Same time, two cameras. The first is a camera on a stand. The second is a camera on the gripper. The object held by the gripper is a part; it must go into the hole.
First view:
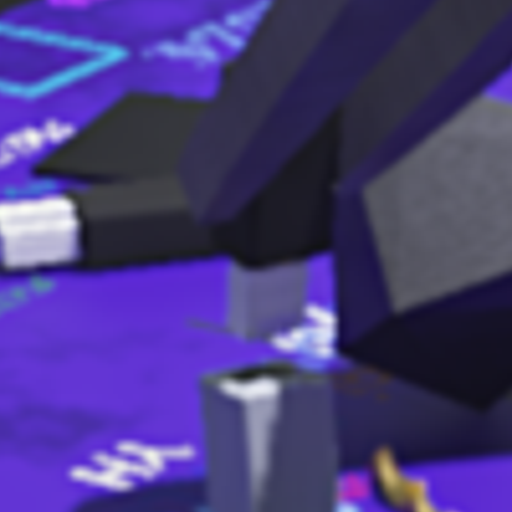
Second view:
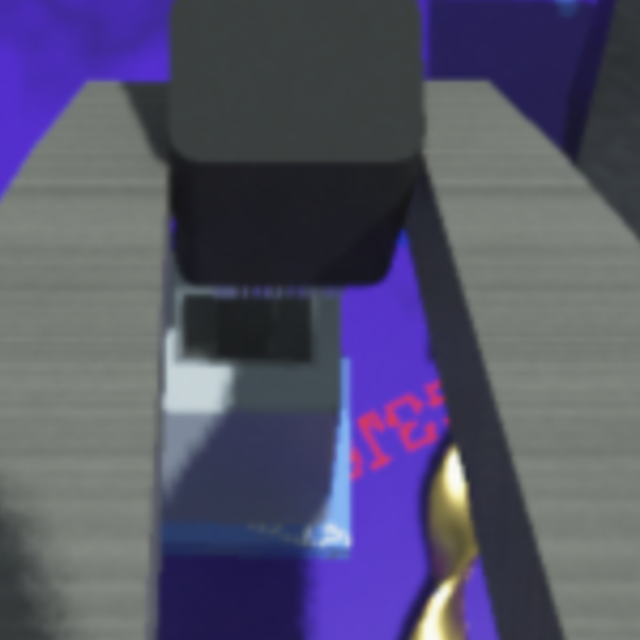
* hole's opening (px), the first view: (263, 375)
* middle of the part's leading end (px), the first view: (265, 328)
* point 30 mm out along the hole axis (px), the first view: (248, 197)
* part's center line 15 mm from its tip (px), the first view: (270, 248)
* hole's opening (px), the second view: (246, 327)
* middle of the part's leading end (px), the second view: (278, 262)
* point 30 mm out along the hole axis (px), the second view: (253, 136)
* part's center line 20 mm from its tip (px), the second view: (284, 193)
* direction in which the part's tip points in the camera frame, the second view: [0.01, 0.34, 0.94]
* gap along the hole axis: 7 mm
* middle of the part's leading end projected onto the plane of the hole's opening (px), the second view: (275, 301)
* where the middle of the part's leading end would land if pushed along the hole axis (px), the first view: (269, 368)
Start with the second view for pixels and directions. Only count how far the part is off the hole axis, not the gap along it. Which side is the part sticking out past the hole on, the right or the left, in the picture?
right
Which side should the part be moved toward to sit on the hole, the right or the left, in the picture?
left
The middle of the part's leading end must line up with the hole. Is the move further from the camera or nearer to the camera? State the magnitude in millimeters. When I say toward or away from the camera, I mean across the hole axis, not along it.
3 mm nearer
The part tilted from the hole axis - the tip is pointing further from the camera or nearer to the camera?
further
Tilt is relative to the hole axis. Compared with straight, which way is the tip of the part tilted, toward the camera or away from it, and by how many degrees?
Away from the camera, 16°
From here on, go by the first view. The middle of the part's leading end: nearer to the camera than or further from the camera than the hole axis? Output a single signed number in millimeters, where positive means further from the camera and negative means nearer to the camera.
+4
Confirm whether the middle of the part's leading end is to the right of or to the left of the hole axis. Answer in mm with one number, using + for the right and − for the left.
+1
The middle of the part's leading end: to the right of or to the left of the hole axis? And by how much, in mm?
1 mm right
